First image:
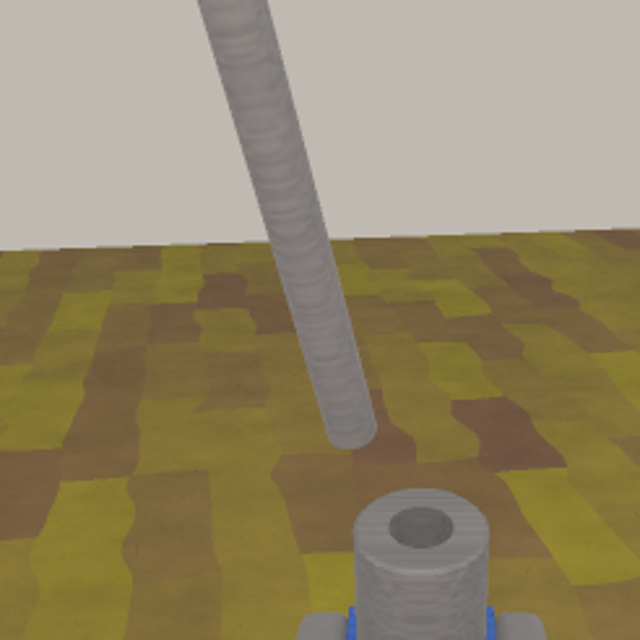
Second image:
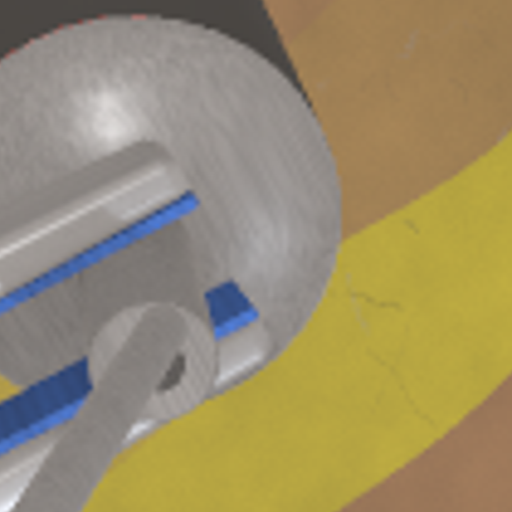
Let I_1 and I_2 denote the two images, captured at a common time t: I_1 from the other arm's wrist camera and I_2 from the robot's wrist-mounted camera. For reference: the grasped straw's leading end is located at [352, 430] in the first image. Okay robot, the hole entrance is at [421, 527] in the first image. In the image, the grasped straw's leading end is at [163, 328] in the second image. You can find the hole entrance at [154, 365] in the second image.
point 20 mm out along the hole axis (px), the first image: [421, 342]
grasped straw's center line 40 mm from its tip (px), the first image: [249, 62]
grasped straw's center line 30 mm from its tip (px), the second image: [84, 451]
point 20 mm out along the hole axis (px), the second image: [169, 450]
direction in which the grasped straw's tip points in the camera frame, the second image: [0.38, -0.33, 0.86]
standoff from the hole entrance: 8 mm
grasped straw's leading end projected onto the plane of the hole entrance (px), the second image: [157, 295]
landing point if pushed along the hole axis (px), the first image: [354, 503]

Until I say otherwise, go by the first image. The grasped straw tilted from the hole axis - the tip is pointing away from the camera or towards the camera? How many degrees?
away, 14°

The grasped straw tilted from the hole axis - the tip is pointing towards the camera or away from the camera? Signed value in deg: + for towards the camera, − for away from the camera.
-14

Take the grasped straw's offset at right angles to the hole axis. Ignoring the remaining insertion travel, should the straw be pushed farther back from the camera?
No.

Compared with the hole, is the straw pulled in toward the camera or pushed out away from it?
Pushed out

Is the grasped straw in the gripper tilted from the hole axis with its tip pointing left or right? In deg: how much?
right, 9°
